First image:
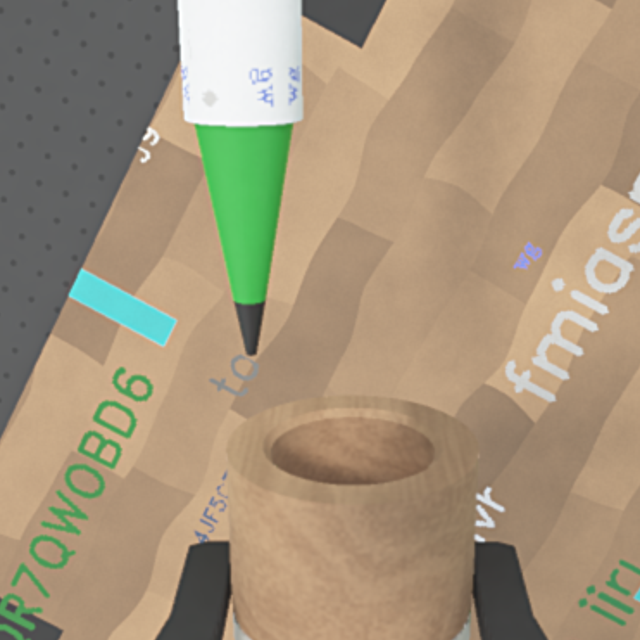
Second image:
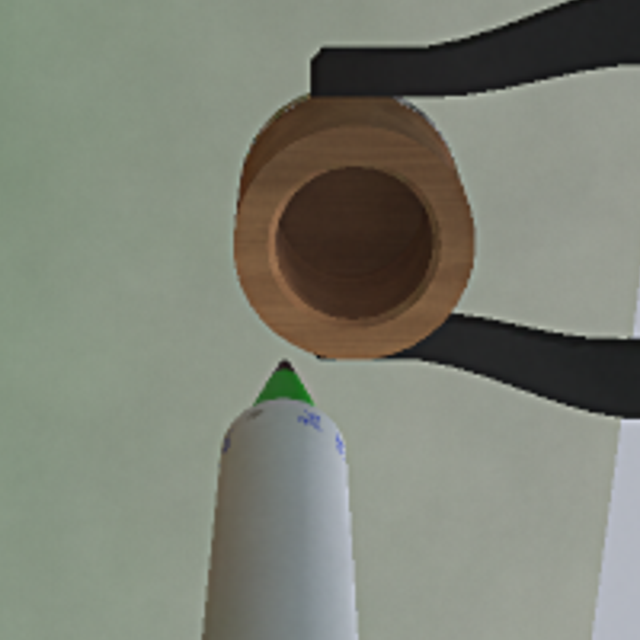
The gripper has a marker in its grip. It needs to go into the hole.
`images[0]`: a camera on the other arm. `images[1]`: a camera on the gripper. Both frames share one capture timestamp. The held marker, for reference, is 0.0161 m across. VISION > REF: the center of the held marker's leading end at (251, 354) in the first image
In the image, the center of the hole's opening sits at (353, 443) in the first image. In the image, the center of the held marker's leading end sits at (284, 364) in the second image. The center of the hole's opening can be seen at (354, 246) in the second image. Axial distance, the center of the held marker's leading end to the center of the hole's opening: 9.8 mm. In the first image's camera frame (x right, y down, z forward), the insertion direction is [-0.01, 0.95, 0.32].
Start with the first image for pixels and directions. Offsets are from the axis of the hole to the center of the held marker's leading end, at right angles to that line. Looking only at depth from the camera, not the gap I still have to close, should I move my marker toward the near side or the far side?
Toward the near side.

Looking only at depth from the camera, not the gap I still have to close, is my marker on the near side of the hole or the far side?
It's on the far side.

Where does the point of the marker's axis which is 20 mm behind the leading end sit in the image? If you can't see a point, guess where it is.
(247, 221)

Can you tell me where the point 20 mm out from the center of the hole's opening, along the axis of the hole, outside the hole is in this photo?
(353, 308)

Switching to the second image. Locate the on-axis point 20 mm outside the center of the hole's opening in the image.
(358, 287)

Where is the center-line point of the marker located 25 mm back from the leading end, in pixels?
(283, 429)

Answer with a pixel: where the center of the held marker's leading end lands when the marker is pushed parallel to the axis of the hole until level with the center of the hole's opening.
(285, 342)

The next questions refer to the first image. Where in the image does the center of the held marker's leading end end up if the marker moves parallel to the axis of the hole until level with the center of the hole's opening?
(253, 414)
